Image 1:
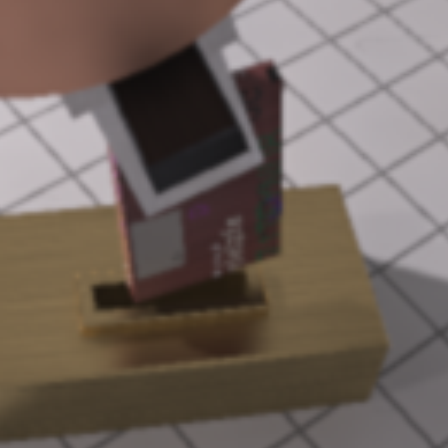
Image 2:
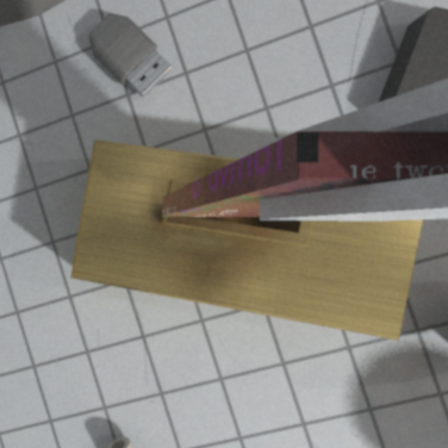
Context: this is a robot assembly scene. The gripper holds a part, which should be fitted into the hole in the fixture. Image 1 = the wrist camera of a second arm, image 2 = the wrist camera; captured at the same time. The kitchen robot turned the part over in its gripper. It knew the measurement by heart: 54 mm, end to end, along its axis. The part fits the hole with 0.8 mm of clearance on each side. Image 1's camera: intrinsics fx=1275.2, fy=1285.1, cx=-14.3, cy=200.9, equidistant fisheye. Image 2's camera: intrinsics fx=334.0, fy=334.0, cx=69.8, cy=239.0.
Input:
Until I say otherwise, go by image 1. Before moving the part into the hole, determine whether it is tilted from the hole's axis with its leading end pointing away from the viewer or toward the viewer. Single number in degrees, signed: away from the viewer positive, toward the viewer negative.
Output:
4
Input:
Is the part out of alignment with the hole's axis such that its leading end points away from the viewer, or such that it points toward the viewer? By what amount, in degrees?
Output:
Away, 4 degrees
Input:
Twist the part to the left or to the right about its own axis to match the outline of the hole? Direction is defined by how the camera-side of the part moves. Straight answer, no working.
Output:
Left
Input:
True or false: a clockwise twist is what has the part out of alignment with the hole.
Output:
False
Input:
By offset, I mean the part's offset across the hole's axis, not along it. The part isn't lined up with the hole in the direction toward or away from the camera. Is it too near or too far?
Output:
Too far
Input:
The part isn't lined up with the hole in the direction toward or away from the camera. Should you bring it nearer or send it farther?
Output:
Nearer
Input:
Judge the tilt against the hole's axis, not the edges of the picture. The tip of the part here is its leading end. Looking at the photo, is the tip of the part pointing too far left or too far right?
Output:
It's pointing too far right.
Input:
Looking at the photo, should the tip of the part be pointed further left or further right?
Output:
It should be pointed further left.
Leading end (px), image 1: (204, 268)
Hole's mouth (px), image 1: (171, 290)
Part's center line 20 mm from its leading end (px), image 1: (201, 211)
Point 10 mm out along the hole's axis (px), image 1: (175, 261)
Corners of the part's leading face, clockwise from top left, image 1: (127, 282), (271, 235), (280, 255), (135, 303)
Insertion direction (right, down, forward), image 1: [0.05, 0.64, 0.77]
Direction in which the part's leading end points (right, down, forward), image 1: [0.17, 0.60, 0.78]
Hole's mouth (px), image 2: (238, 211)
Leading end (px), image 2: (221, 206)
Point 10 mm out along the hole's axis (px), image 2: (252, 208)
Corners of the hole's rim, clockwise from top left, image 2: (181, 190), (303, 208), (298, 233), (177, 214)
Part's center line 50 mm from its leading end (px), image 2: (405, 164)
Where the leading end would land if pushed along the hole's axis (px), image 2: (215, 208)
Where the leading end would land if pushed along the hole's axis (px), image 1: (201, 286)
